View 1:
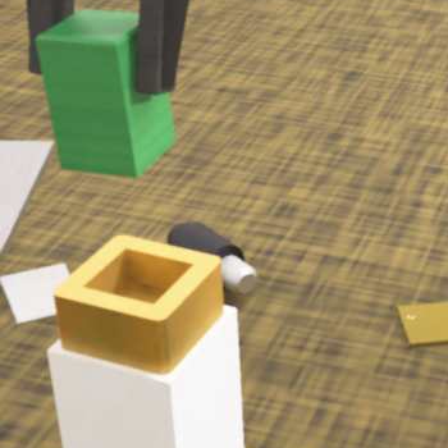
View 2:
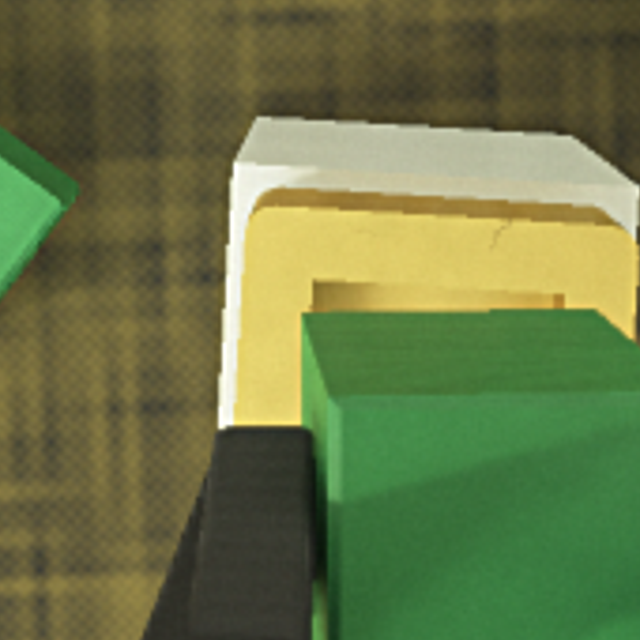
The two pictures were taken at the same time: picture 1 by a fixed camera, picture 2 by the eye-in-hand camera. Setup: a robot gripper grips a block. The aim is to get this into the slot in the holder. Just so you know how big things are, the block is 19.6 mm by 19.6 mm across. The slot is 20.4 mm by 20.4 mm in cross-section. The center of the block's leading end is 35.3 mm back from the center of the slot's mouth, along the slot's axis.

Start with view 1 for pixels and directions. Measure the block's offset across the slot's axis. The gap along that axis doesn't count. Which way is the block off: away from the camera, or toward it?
toward
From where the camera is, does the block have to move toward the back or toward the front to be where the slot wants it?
back
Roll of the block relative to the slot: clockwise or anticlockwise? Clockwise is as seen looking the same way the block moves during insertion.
anticlockwise
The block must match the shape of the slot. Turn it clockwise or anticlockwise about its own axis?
clockwise
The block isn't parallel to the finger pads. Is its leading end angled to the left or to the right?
right
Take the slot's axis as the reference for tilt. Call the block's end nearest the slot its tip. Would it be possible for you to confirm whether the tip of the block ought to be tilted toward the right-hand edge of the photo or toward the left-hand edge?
It ought to be tilted toward the left-hand edge.
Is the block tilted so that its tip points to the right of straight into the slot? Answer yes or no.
yes
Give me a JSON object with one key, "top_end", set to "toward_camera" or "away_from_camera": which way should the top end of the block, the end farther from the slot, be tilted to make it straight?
{"top_end": "toward_camera"}
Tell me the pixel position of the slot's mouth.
[139, 275]
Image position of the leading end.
[119, 157]
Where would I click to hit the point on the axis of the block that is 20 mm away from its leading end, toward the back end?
[106, 78]
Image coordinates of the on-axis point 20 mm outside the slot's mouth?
[132, 206]
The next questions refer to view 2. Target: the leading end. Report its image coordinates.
[447, 454]
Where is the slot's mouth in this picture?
[431, 412]
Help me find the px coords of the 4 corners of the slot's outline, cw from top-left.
[313, 279], [565, 294], [549, 543], [298, 529]
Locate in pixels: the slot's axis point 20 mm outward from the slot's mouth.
[441, 462]
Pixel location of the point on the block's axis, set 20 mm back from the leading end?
[483, 523]
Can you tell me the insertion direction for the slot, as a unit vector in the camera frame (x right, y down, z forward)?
[-0.02, -0.06, 1.00]
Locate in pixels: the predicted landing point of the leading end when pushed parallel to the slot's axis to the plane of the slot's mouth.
[428, 367]
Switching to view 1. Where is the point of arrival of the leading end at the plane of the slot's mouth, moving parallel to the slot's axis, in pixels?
[133, 282]
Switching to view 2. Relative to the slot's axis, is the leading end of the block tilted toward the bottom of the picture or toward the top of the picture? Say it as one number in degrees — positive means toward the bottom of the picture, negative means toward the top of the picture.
0
